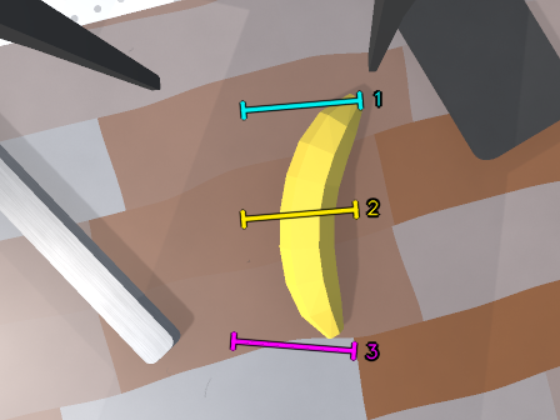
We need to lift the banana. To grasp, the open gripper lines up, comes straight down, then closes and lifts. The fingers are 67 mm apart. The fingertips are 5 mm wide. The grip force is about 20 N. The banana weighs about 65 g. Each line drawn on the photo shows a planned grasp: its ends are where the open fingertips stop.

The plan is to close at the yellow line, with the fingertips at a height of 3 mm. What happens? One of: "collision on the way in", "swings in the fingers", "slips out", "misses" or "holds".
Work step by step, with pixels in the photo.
Open fingertips: (243, 219) and (355, 209)
Way in: clear.
The fingers overlap it by 24 mm from their tips.
Width at the pads: 31 mm
Once gripped, the pads press on it about 10° from head-on.
Weight: about 65 g
Center of mass: (316, 214), 4 mm horizontally from the middle of where it's gripped
The pads can hold that.
Answer: holds
